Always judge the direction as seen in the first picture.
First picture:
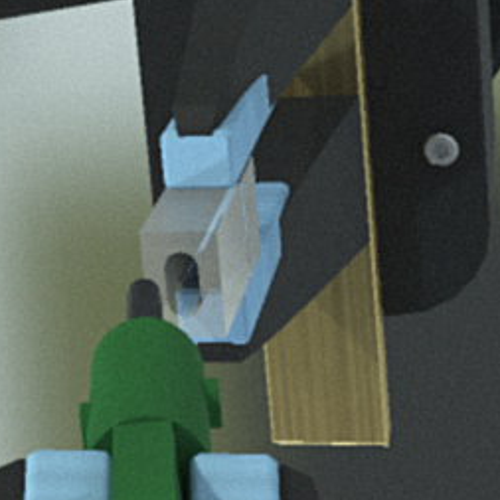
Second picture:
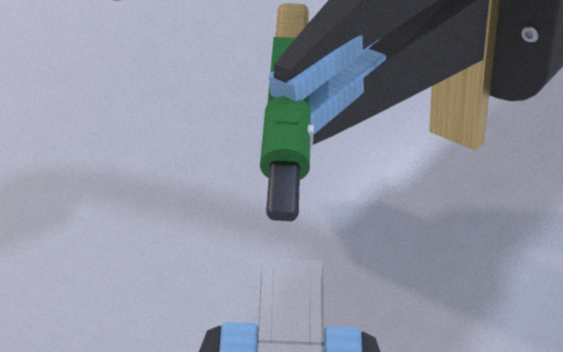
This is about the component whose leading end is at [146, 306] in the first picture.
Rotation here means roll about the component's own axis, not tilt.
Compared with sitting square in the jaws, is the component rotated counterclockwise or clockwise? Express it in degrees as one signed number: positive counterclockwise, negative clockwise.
+7.6
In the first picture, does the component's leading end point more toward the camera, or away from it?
Away
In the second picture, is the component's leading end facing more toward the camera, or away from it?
Toward
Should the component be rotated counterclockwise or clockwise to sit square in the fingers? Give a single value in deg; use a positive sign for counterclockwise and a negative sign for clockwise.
-7.6
